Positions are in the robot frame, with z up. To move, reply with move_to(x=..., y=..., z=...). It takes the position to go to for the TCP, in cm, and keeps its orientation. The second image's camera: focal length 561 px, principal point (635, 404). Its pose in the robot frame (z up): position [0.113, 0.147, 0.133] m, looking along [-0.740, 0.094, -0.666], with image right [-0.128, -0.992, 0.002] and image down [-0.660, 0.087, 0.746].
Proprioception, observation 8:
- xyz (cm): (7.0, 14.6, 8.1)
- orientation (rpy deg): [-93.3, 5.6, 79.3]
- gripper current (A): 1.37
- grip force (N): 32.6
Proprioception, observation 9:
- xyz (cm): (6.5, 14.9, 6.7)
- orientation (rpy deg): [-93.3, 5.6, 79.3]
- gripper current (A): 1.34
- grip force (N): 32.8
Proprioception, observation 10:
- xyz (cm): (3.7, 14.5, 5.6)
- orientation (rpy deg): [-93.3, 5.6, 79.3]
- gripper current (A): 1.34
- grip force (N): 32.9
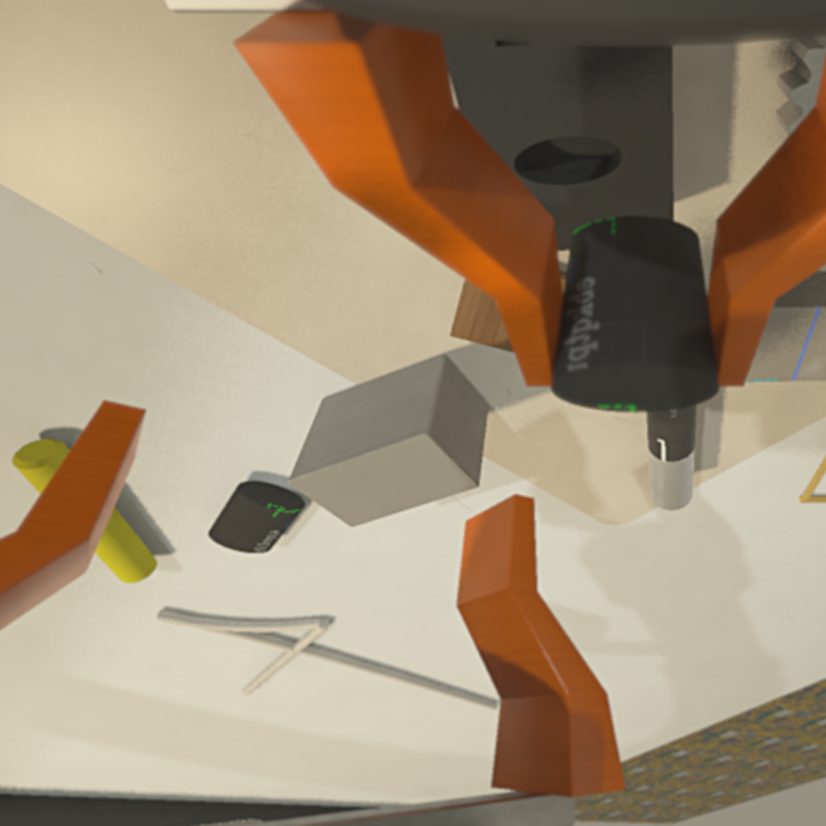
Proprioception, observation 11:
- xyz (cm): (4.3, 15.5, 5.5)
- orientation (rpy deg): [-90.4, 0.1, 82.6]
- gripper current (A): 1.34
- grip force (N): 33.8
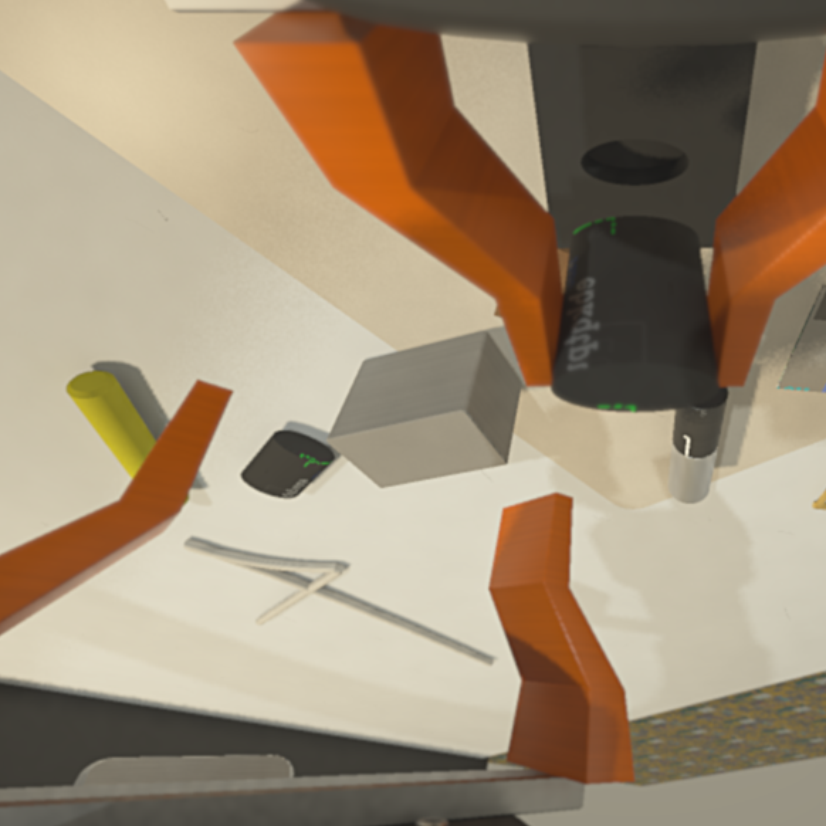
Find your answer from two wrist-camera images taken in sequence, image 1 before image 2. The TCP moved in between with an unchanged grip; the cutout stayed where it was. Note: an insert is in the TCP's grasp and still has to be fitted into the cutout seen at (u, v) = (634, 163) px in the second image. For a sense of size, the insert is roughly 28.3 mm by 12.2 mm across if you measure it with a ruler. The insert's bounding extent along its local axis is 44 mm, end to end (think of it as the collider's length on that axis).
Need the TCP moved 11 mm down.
move_to(x=4.3, y=15.5, z=4.4)
